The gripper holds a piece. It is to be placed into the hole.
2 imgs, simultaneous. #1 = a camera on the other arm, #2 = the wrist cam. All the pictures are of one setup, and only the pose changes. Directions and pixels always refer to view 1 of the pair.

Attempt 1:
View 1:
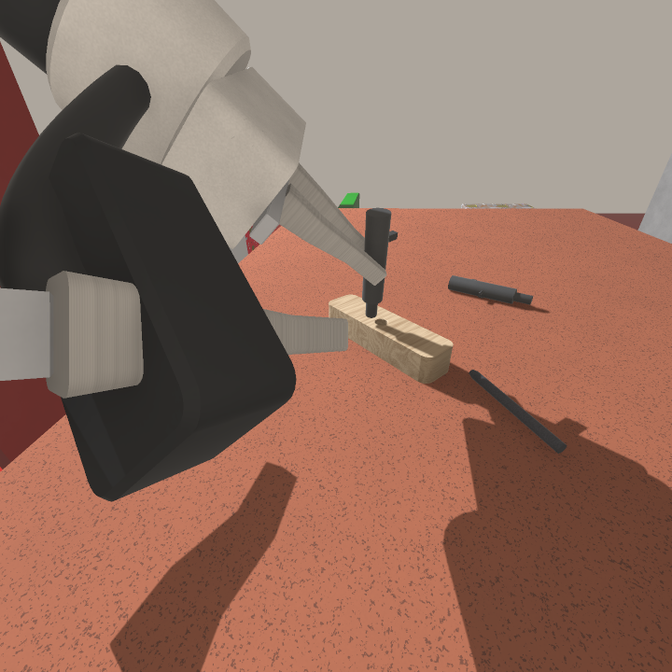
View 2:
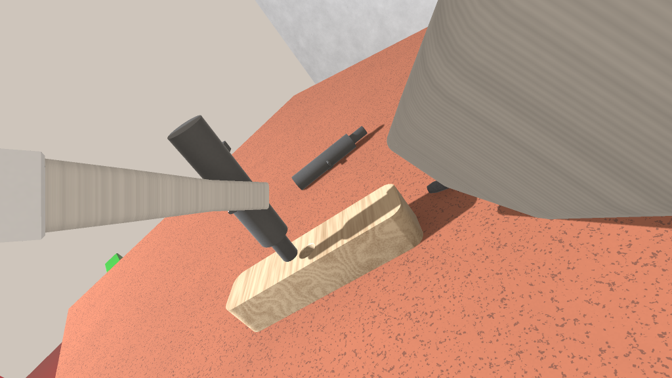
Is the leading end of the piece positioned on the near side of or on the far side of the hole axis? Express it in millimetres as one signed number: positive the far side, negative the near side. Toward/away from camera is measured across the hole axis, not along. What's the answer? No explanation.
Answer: -1.3
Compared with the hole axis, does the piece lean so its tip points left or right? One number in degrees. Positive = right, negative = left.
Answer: -2
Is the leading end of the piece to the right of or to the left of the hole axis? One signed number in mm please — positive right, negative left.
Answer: -7.5
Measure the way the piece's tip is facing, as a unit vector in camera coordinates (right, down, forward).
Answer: [0.01, 0.75, 0.66]

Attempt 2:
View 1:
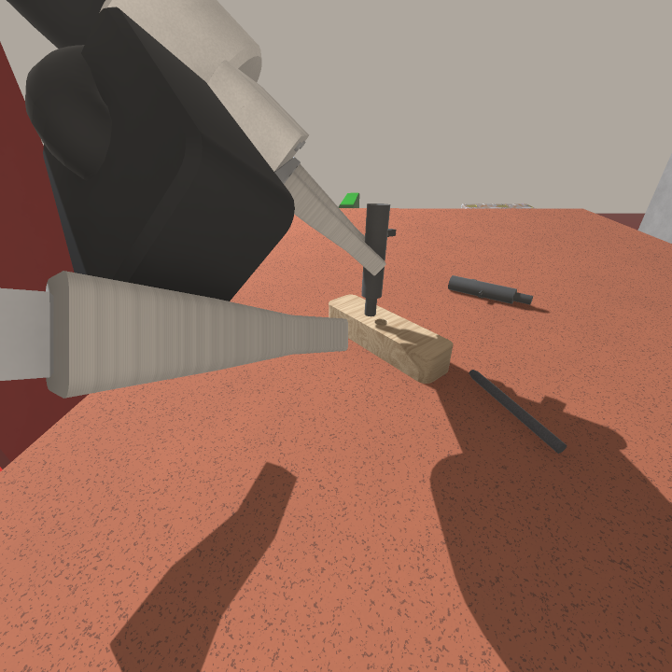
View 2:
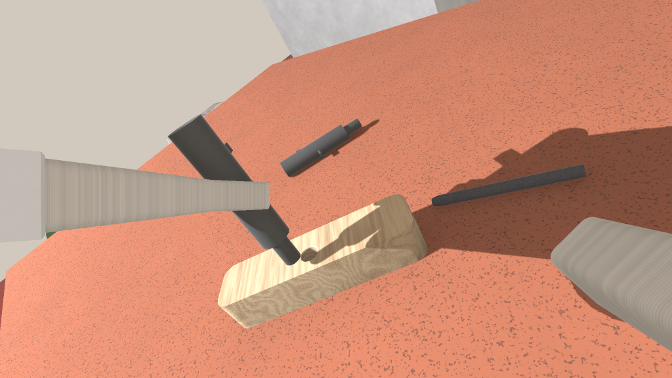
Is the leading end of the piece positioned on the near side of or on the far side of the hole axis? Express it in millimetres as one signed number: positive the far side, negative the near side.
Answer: -1.5
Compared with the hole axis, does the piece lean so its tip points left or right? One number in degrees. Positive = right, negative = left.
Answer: -2
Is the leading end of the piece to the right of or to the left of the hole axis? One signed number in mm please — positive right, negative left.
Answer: -8.2
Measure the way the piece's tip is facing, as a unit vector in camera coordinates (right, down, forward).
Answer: [-0.03, 0.90, 0.44]

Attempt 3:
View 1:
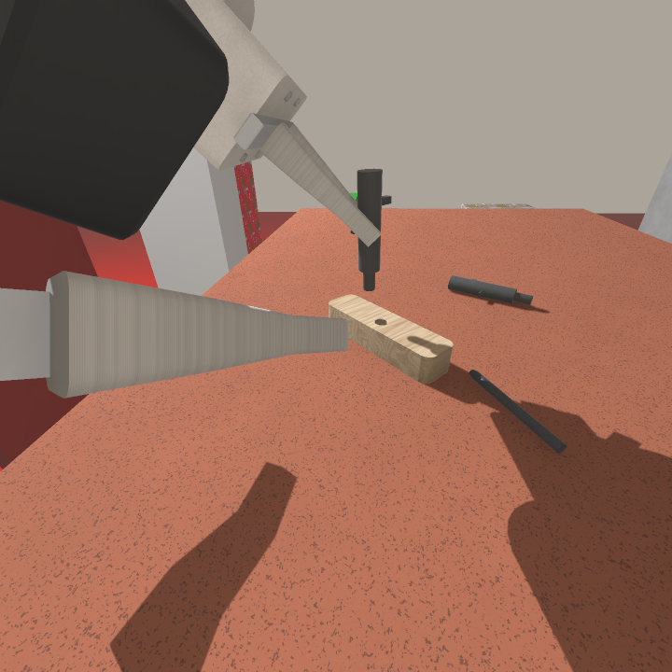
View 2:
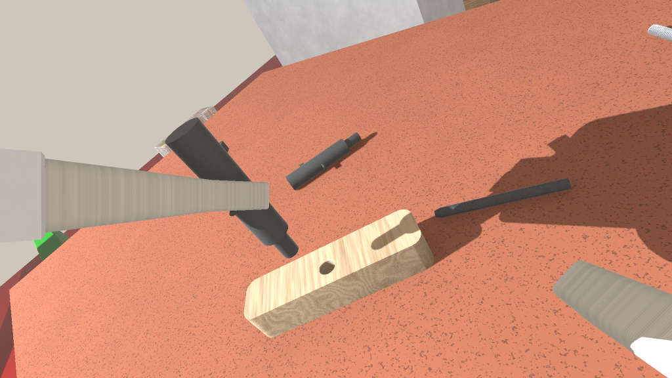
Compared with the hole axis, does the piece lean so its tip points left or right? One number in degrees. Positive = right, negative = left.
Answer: +1
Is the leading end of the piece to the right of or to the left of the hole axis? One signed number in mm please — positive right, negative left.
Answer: -9.4
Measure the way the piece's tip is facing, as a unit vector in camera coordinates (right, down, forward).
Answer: [0.05, 0.84, 0.54]

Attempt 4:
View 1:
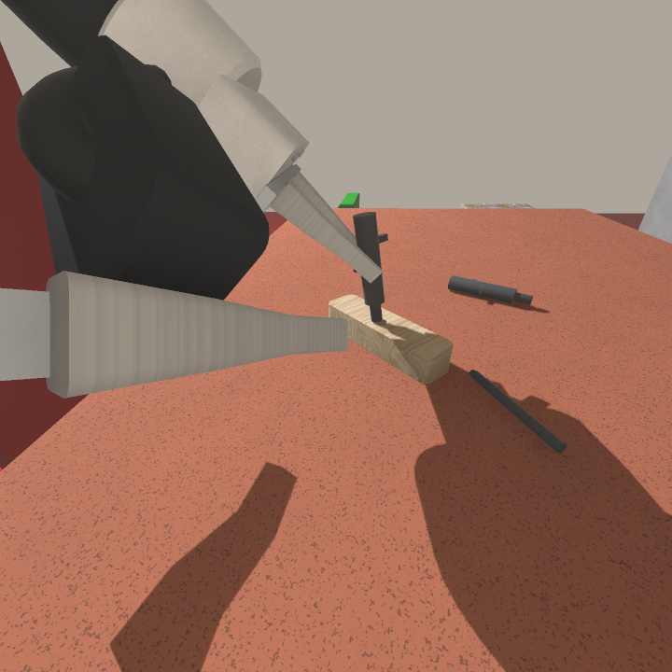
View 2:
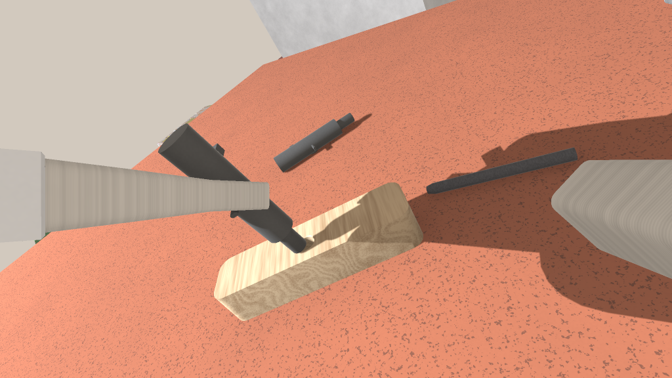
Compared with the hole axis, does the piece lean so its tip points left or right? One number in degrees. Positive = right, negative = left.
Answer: +8
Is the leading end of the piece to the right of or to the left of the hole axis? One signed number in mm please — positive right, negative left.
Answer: -3.3
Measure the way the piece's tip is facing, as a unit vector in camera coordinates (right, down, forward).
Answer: [0.16, 0.87, 0.47]
